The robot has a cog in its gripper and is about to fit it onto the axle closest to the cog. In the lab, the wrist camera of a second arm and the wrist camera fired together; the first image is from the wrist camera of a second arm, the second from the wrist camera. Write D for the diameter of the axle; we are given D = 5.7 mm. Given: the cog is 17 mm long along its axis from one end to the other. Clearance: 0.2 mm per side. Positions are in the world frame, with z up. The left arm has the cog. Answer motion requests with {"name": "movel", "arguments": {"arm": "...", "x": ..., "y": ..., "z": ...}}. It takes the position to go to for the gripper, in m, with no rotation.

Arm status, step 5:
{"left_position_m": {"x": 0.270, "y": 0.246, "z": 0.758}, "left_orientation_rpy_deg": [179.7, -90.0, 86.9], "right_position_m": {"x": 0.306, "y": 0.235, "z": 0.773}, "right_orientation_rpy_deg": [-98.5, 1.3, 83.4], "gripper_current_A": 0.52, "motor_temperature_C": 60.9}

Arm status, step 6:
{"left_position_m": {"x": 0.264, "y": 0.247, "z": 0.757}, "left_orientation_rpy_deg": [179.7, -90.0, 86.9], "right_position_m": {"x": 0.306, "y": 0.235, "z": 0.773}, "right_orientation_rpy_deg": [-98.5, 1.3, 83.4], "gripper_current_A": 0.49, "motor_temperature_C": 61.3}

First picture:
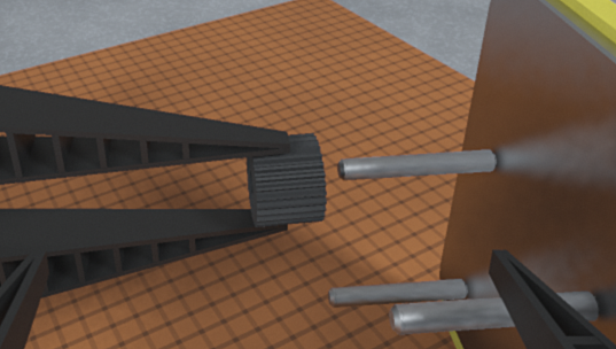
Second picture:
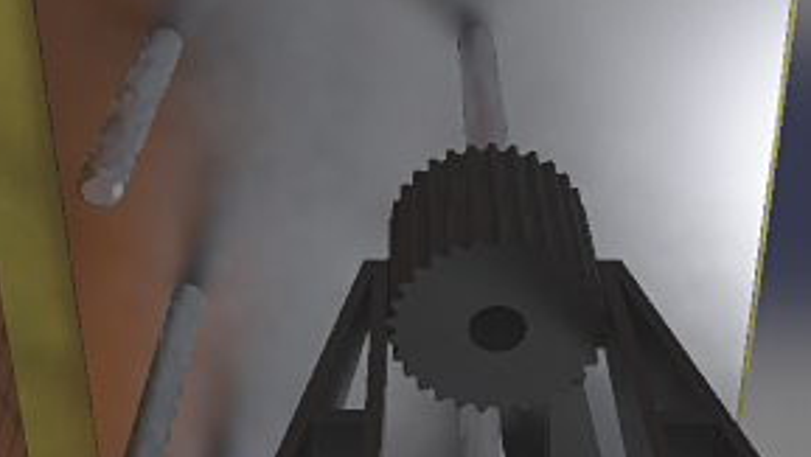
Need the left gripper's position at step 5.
{"x": 0.270, "y": 0.246, "z": 0.758}
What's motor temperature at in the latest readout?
61.3 C
